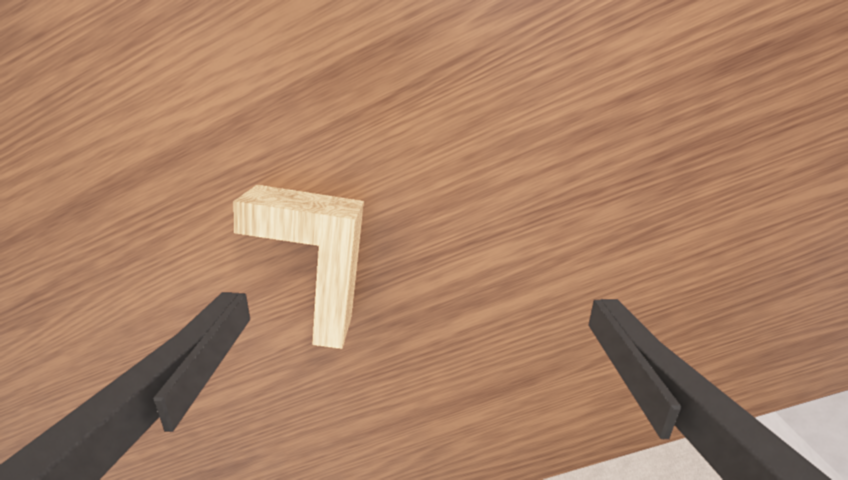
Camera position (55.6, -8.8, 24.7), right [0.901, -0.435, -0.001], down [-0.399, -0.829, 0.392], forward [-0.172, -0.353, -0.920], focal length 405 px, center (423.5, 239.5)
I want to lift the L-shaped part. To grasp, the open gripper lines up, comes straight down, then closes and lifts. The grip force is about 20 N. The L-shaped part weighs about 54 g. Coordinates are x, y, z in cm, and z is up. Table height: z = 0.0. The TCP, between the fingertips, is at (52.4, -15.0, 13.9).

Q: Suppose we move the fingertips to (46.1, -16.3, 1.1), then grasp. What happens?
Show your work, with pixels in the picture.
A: Open fingertips: (258, 249) and (425, 252)
Their height above the table: 1.1 cm
Way in: clear.
The fingers overlap it by 2.4 cm from their tips.
Width at the pads: 1.9 cm
Once gripped, the pads press on it about 5° from head-on.
Weight: about 54 g
Center of mass: (320, 253), 1.1 cm horizontally from the middle of where it's gripped
The pads can hold that.
Answer: It's held firmly, and lifts cleanly.
